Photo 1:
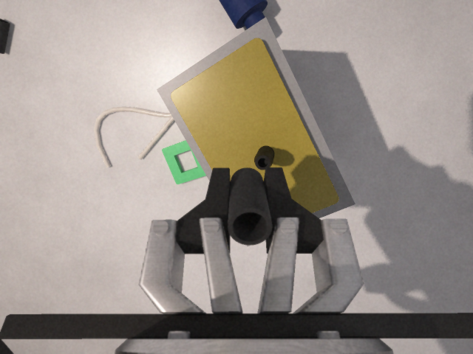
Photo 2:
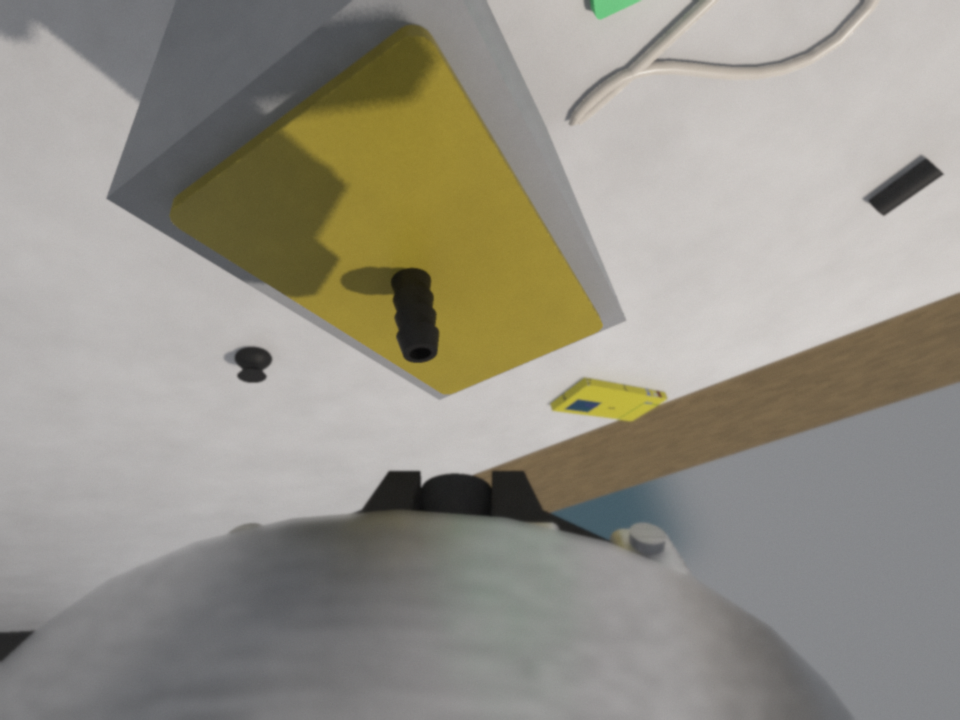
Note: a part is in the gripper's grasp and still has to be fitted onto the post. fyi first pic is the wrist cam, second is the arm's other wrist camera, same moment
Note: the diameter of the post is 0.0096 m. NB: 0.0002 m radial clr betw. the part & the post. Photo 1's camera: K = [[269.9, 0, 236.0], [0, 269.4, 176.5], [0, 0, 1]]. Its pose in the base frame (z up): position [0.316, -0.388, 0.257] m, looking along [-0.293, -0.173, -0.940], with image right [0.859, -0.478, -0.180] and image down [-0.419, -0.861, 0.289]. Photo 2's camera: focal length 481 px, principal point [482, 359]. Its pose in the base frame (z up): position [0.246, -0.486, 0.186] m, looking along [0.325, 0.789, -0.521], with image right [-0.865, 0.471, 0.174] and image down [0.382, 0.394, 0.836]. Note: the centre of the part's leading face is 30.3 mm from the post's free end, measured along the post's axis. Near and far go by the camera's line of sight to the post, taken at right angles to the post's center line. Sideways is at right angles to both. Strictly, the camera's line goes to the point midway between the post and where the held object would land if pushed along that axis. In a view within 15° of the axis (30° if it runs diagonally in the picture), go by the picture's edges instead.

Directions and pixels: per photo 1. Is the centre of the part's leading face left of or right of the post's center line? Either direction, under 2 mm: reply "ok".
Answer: left
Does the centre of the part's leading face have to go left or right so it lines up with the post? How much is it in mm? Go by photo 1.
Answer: right, 3.0 mm
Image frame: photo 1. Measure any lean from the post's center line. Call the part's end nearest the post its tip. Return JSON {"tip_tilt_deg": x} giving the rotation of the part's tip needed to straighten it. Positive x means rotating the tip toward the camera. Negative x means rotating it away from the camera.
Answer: {"tip_tilt_deg": -2.7}
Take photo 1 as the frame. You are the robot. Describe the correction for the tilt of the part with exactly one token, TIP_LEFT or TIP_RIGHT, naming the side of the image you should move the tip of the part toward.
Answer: TIP_RIGHT
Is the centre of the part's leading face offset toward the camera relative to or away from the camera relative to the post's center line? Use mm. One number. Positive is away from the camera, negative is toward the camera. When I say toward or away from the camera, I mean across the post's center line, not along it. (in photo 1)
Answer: 1.7
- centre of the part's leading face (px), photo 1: [246, 182]
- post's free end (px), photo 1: [262, 162]
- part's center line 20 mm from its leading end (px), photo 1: [248, 208]
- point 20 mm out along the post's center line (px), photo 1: [258, 174]
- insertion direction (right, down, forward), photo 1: [0.18, -0.29, 0.94]
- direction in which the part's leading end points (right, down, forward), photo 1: [0.01, -0.40, 0.92]
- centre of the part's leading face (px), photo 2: [456, 487]
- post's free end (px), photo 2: [420, 353]
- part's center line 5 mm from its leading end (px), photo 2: [455, 514]
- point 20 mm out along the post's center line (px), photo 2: [431, 439]
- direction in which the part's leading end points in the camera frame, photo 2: [0.00, -0.78, 0.62]
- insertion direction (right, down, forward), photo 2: [-0.17, -0.84, 0.52]
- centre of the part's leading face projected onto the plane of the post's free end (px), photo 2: [436, 350]
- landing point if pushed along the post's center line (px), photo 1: [255, 163]
